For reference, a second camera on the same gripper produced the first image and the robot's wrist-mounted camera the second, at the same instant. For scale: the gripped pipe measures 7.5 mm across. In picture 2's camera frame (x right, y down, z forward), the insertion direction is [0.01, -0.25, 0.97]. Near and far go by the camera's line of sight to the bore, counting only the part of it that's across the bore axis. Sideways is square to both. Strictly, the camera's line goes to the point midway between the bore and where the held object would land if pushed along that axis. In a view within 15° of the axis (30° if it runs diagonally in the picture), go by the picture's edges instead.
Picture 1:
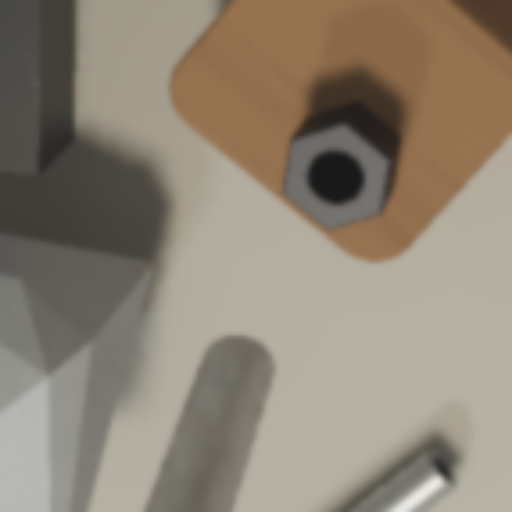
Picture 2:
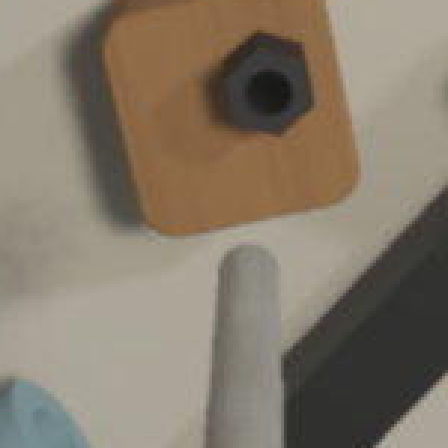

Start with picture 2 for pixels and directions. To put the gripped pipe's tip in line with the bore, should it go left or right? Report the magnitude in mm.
Right, 3.7 mm
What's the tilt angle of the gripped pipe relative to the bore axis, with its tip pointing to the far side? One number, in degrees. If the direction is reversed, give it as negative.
5
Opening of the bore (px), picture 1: (335, 177)
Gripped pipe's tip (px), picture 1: (238, 367)
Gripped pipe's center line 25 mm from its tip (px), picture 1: (198, 484)
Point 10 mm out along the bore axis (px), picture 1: (322, 200)
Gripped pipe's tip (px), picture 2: (248, 272)
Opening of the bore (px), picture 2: (268, 93)
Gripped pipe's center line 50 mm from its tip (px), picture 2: (243, 433)
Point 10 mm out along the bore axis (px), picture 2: (269, 112)
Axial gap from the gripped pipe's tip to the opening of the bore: 73.7 mm
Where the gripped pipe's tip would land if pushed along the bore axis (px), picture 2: (245, 94)
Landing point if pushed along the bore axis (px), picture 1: (357, 161)
